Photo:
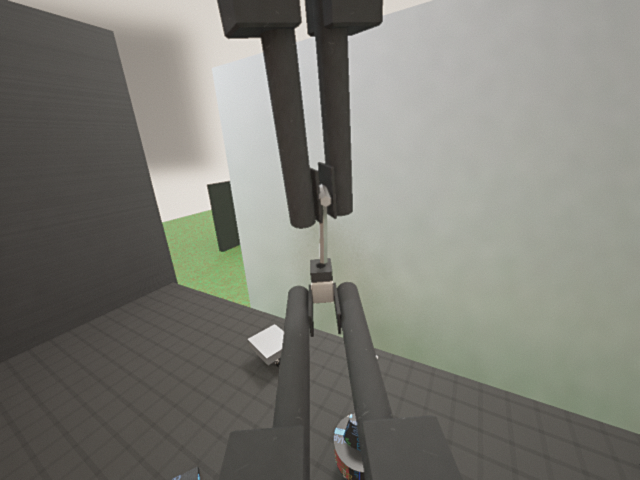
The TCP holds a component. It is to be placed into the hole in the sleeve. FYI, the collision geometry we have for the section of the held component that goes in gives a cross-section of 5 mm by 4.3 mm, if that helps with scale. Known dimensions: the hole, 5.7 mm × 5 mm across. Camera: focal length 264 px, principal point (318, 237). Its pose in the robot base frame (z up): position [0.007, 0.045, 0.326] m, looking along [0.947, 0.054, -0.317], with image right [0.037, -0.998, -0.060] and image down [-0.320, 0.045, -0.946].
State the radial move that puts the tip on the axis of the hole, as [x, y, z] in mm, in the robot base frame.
[-3.2, 1.7, -0.6]
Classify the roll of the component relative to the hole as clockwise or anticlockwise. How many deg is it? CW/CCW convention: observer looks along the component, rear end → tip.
Can't tell exactly from this view: somewhere between 30.0° clockwise and 17.0° anticlockwise. I'd look again from closer, or from another side.
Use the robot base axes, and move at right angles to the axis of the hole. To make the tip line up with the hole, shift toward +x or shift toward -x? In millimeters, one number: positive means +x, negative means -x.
-3.2
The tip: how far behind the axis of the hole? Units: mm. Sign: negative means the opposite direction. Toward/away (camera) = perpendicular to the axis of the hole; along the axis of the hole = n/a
3.1
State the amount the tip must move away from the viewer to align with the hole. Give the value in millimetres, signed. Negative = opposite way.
-3.1
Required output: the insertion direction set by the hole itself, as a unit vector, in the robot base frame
[0.19, 0.00, -0.98]
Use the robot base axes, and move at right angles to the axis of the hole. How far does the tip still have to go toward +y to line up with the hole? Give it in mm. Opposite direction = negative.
1.7
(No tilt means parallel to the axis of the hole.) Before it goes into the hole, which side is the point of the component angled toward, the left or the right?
It's angled toward the left.
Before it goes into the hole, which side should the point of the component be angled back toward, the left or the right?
It should be angled back toward the right.
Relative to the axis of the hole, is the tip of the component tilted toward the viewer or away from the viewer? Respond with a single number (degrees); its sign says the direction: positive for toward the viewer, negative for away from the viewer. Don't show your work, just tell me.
0.3
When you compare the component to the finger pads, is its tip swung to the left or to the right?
Left
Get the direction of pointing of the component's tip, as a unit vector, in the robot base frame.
[0.18, 0.04, -0.98]
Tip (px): (323, 261)
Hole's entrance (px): (320, 265)
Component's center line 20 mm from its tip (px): (323, 231)
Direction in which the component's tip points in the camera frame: [0.02, 0.87, 0.48]
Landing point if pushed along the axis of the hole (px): (323, 262)
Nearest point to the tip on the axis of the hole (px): (320, 265)
